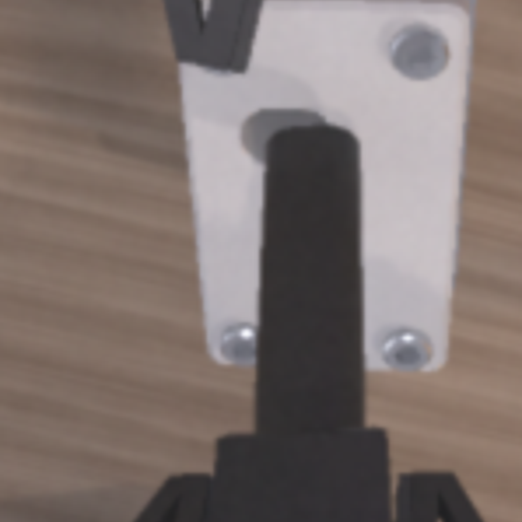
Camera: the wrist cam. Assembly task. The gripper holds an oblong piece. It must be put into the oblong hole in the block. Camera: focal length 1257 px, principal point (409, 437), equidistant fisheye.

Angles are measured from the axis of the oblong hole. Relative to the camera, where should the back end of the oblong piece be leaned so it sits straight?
Toward the camera

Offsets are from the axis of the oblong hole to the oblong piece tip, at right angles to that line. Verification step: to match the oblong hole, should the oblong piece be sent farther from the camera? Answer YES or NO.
YES

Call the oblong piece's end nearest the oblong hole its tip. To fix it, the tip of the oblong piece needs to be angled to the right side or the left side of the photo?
It needs to be angled to the right side.

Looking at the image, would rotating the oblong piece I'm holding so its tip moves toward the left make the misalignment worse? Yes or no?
Yes

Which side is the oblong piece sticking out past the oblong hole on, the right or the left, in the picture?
right

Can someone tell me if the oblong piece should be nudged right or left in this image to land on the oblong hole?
It should be nudged left.

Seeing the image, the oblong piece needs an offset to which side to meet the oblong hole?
The left
